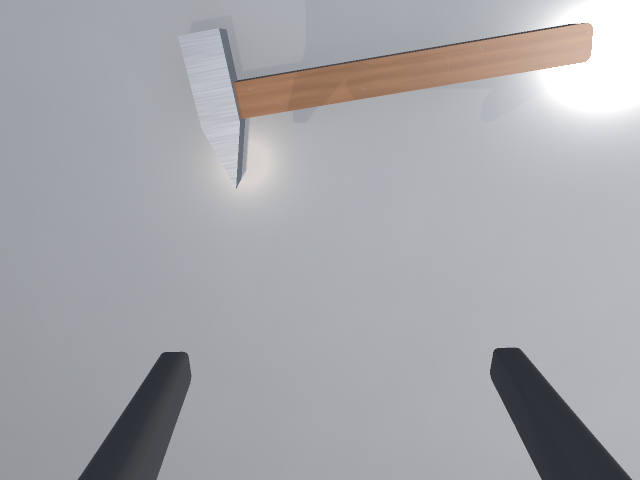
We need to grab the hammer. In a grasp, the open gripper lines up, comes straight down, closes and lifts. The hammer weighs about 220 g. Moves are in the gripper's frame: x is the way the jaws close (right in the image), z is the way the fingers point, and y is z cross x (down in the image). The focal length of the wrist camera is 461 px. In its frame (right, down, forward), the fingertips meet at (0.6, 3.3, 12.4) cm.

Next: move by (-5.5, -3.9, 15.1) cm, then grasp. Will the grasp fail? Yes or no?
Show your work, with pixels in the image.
Open fingertips: (148, 123) and (300, 122)
Their height above the table: 0.8 cm
Way in: clear.
The fingers overlap it by 1.2 cm from their tips.
Width at the pads: 1.9 cm
Once gripped, the pads press on it about 10° from head-on.
Weight: about 220 g
Center of mass: (243, 94), 1.5 cm horizontally from the middle of where it's gripped
The pads can hold that.
Answer: No
